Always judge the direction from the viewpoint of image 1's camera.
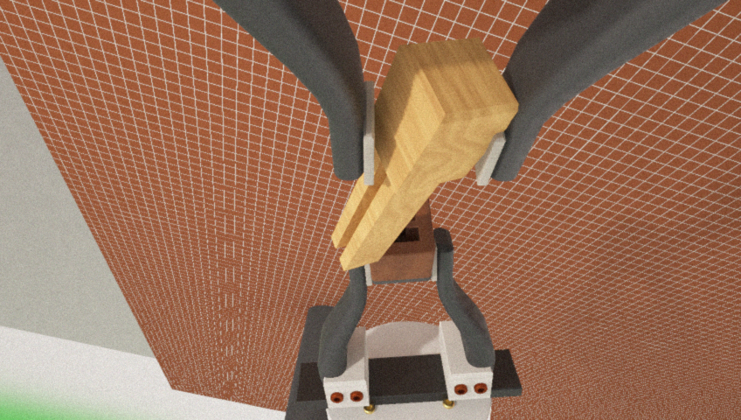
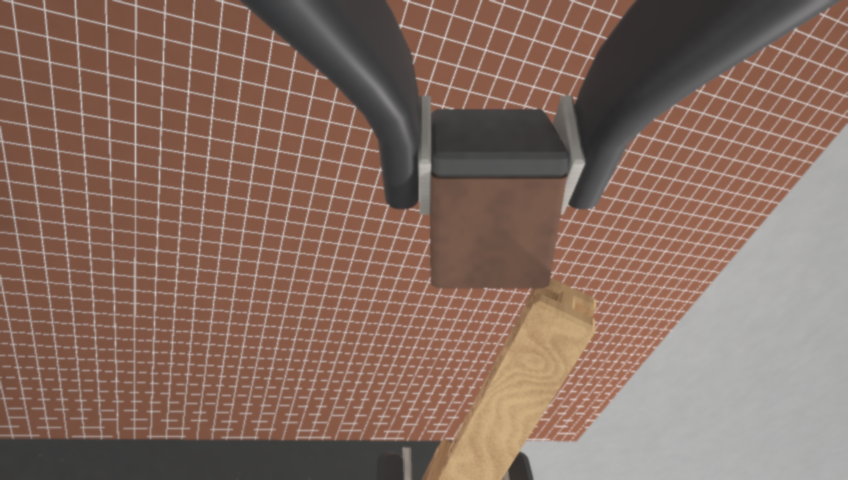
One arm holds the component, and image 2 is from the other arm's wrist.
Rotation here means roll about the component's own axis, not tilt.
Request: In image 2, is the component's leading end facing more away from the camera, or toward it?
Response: Toward

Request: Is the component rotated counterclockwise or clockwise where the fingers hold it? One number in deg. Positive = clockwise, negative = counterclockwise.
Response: -22
